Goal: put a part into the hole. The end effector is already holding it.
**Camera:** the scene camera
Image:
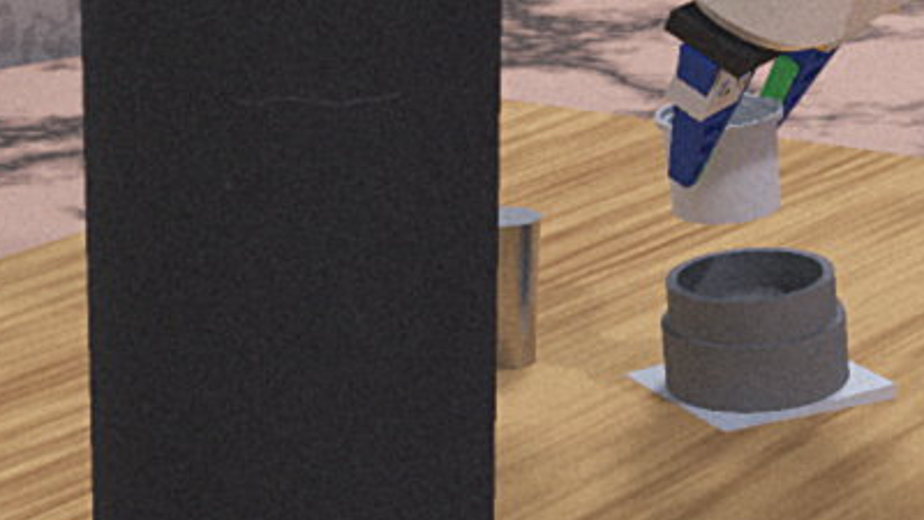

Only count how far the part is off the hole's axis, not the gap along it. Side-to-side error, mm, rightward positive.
-4.6 mm
